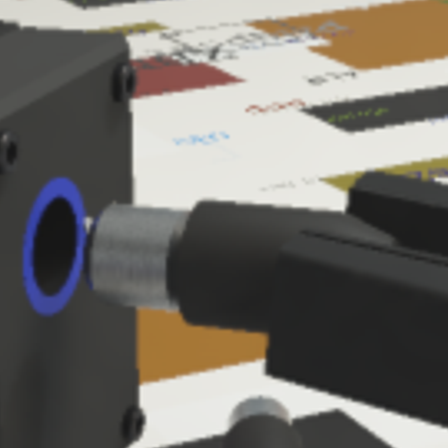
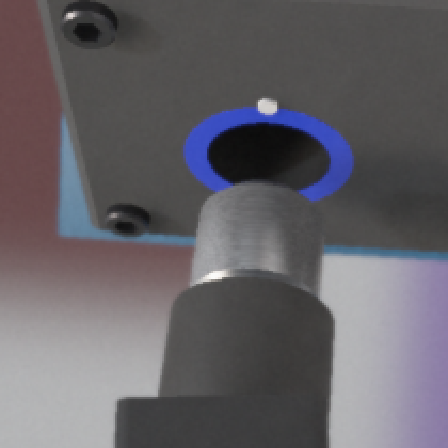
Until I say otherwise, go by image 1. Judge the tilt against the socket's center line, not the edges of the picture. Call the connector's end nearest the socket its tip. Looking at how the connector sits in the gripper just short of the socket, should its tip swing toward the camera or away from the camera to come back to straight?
Its tip should swing 3° away from the camera.
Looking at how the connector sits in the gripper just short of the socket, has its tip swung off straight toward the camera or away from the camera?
Its tip has swung 3° toward the camera.
